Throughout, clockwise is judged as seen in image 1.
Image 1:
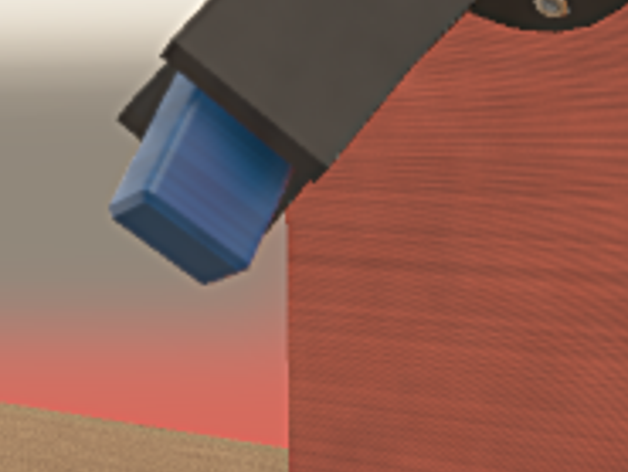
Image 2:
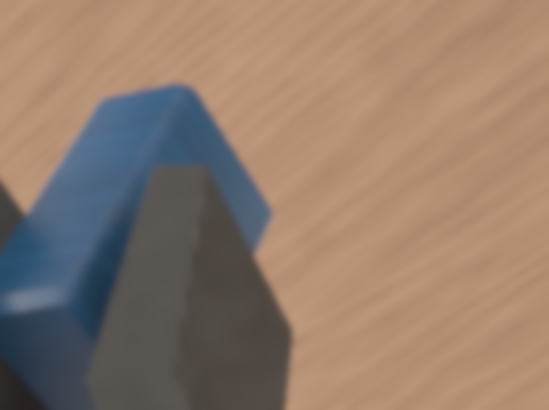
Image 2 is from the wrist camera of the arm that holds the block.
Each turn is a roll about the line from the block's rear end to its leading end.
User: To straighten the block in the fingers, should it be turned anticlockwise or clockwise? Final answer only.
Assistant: anticlockwise
